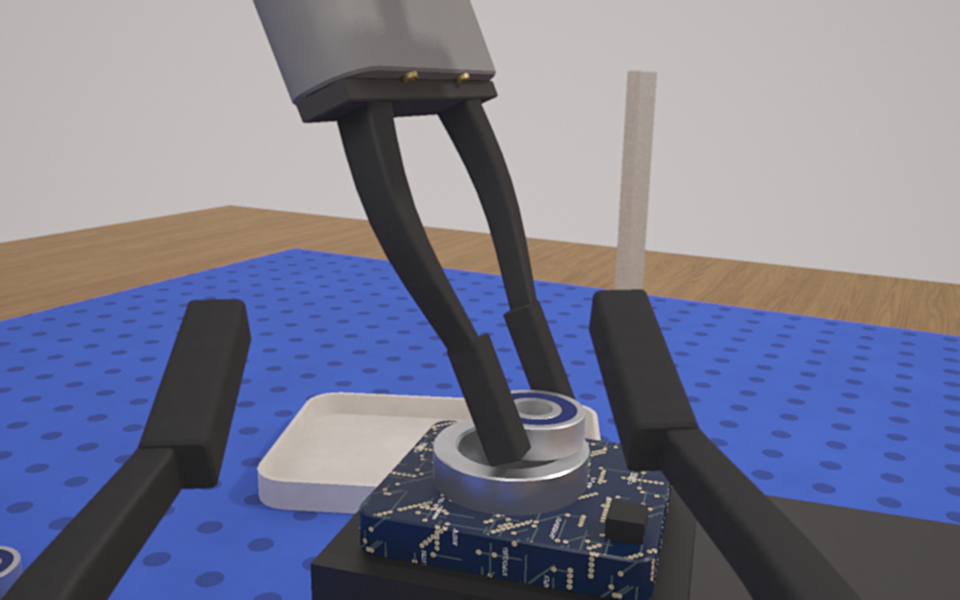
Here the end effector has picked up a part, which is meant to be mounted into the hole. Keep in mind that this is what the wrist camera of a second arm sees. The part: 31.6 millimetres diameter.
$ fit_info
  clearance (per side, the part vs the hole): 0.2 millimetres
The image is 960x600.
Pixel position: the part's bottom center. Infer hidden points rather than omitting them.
(531, 438)
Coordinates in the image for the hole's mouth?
(511, 444)
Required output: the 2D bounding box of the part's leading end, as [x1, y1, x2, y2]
[480, 418, 583, 460]
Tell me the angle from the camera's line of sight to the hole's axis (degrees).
66
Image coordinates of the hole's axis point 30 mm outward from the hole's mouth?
(513, 349)
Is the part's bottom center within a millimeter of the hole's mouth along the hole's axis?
yes
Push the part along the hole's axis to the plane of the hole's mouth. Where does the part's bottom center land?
(531, 439)
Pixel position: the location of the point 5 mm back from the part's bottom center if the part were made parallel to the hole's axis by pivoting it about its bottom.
(532, 423)
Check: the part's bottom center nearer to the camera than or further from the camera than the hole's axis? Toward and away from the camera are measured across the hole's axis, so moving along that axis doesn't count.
further
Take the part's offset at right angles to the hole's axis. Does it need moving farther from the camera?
No.
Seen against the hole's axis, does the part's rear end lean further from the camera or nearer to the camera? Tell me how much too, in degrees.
0°
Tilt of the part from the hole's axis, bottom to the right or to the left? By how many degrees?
1° left
